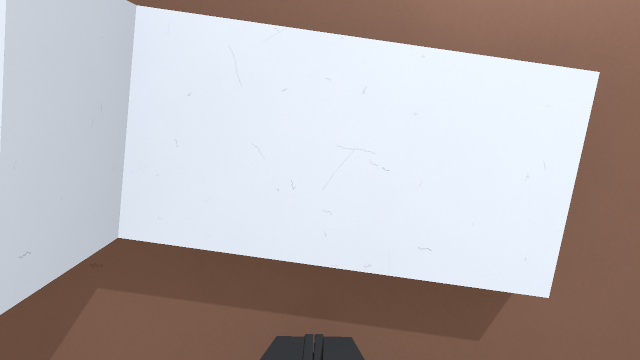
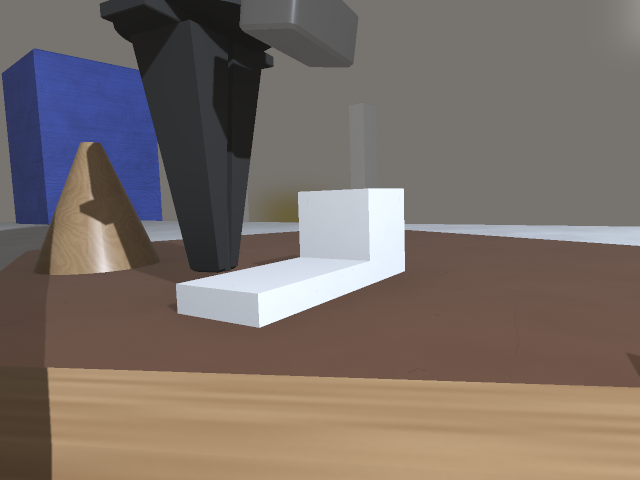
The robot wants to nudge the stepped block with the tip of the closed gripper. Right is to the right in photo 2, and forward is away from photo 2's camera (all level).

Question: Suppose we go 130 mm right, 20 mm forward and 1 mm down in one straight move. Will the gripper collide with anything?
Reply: Yes.
